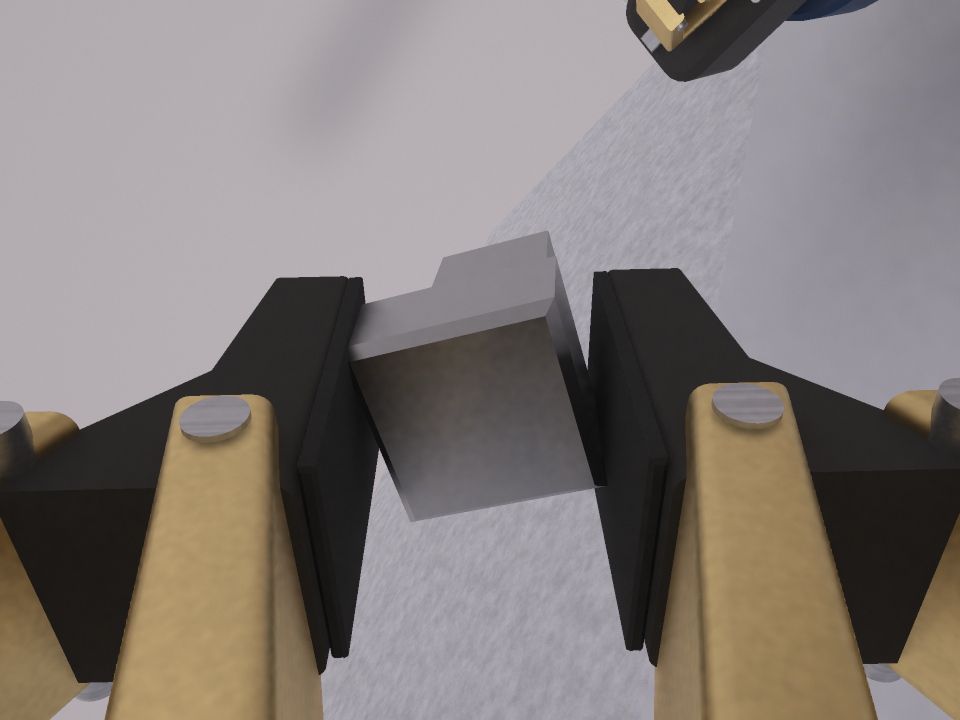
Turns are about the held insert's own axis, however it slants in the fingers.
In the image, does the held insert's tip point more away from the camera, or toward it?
away
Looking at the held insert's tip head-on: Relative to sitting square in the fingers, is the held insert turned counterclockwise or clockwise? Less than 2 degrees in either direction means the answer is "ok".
clockwise
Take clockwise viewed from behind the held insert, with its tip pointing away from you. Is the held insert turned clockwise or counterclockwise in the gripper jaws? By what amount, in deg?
counterclockwise, 16 degrees
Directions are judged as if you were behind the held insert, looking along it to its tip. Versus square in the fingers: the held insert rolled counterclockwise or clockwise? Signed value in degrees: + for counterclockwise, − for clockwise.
16
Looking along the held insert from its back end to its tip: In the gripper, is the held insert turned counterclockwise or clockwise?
counterclockwise
